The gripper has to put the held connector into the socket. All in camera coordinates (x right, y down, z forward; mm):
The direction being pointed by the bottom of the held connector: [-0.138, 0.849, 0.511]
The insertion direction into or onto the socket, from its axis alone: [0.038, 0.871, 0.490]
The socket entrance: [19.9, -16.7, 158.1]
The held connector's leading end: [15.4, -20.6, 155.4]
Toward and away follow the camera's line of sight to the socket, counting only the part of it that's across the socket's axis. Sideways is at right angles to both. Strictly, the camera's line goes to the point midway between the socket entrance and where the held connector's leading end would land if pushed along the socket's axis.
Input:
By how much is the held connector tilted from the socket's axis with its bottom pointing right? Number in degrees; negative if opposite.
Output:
-10

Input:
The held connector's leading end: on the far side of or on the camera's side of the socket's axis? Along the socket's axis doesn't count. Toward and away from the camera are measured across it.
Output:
camera's side

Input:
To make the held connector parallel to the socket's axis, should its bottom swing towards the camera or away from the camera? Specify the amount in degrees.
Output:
1° towards

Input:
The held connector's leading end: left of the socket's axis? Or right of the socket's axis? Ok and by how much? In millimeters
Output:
4 mm left
